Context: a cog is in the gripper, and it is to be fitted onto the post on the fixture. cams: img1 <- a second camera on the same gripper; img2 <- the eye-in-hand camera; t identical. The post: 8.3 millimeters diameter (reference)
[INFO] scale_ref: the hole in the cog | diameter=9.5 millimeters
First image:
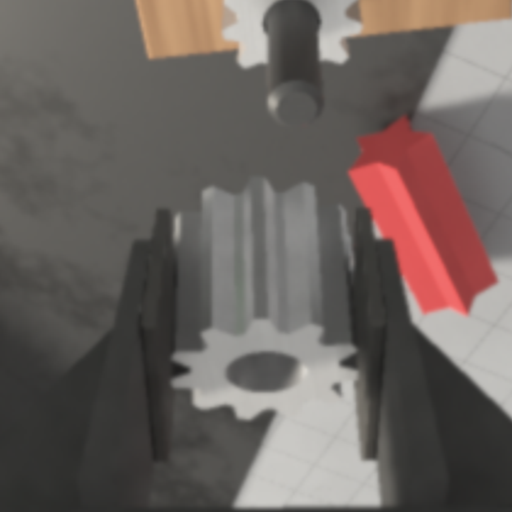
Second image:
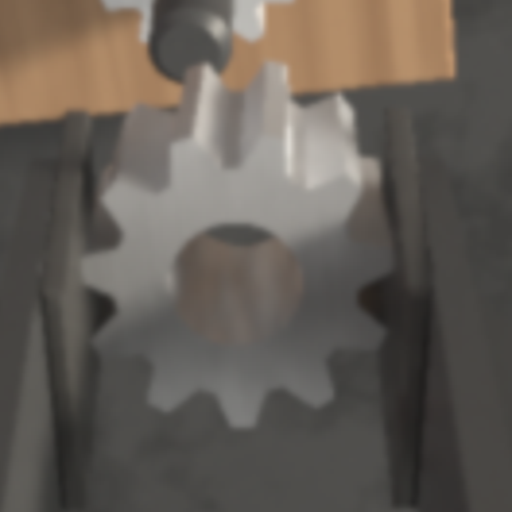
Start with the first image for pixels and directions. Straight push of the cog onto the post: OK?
Not yet. Tilt the cog's tail end 11 degrees toward the viewer, pivoting on its leading end. Shift the cog 5.3 mm to the right. Then guide it straight on.
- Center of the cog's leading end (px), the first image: (261,235)
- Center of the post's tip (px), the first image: (296,109)
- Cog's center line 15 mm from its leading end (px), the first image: (264,332)
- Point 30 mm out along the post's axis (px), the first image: (303,245)
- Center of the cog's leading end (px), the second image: (241,192)
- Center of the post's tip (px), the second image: (189,52)
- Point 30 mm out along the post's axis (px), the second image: (177,206)
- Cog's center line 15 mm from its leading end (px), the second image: (237,256)
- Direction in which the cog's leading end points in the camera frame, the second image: [0.02, -0.35, 0.94]
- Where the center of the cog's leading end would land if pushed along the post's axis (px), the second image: (244,51)
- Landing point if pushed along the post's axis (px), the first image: (260,109)
